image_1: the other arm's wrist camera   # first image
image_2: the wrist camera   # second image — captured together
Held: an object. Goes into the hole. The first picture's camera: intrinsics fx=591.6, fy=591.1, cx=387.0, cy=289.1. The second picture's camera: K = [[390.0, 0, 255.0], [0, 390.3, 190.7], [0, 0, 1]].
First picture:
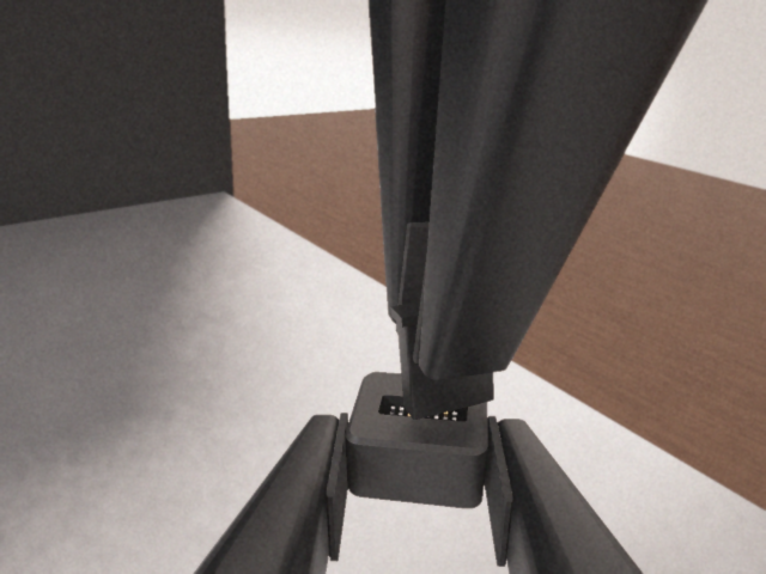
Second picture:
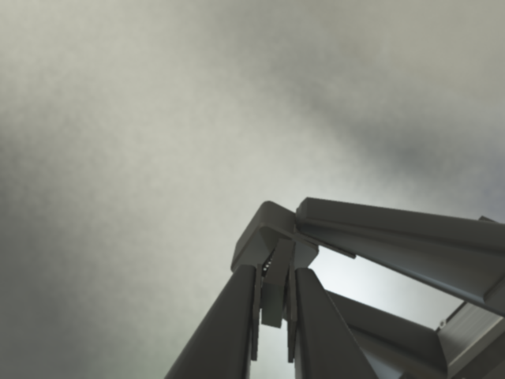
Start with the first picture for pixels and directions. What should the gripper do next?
Tilt the object's back end 5.2° to the right and 7.1° toward the viewer, pivoting on its leading end. Roll it 26.2° clockwise, as seen from its back end. Move the object 6 mm to the left and 2 mm away from the viewer. Then guide it straight in.

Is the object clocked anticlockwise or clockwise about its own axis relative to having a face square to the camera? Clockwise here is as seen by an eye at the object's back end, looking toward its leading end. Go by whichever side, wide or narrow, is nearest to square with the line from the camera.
anticlockwise
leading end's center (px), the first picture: [449, 403]
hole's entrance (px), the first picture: [423, 407]
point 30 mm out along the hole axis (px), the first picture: [426, 287]
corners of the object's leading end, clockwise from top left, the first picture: [403, 406], [482, 387], [495, 401], [413, 421]
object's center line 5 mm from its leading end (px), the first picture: [447, 383]
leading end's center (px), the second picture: [285, 258]
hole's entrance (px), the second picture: [275, 261]
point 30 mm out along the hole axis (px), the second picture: [269, 323]
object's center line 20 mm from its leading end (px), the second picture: [274, 298]
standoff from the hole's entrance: 3 mm
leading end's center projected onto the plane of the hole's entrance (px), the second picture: [286, 253]
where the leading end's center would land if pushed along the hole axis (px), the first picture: [448, 414]

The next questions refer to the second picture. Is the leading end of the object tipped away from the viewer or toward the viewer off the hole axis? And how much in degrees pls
toward, 2.1°

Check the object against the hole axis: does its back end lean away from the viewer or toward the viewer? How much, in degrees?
away, 2.1°
